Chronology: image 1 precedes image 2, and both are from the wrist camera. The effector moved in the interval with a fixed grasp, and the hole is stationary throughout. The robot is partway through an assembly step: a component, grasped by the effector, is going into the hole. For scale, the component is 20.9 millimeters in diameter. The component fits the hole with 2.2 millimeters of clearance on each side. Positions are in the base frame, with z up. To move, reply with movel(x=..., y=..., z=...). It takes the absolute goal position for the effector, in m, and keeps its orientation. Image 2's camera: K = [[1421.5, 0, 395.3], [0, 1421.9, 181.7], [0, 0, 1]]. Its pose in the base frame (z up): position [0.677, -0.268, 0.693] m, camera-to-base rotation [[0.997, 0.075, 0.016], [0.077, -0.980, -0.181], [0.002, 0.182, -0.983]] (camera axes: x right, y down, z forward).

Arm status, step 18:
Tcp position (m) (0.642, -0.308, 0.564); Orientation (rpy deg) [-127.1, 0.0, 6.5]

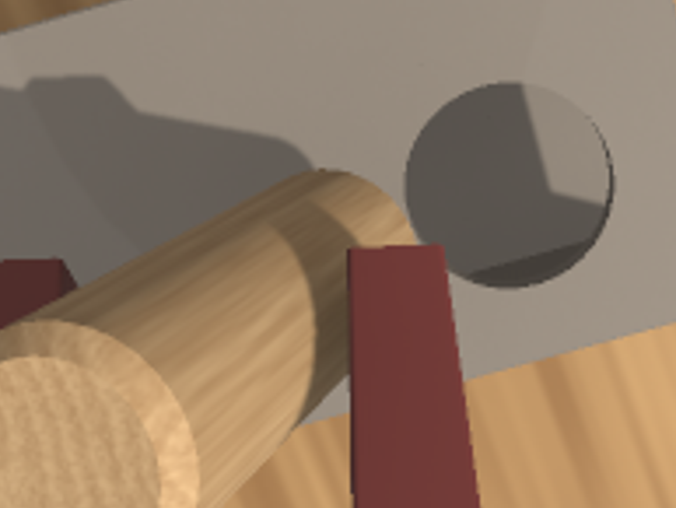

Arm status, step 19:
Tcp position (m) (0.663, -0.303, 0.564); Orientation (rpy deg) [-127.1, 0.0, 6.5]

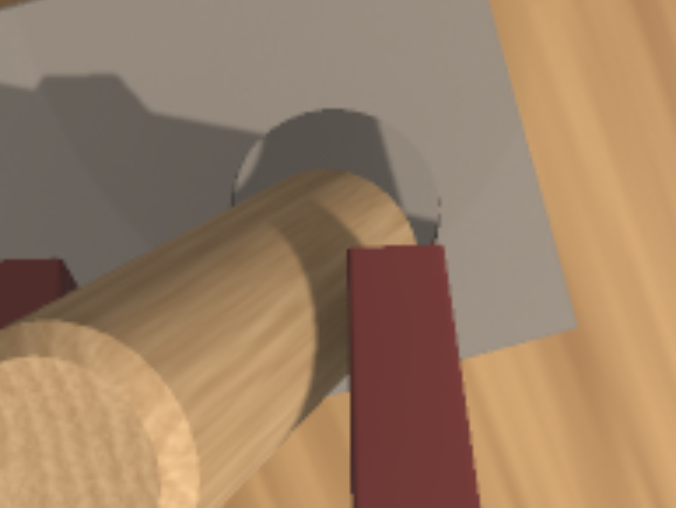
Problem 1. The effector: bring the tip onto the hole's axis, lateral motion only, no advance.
movel(x=0.662, y=-0.300, z=0.564)

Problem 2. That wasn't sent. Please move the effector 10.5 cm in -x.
movel(x=0.558, y=-0.303, z=0.564)

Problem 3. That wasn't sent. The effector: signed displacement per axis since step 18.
(0.021, 0.005, 0.000)

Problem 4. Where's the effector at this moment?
(0.663, -0.303, 0.564)
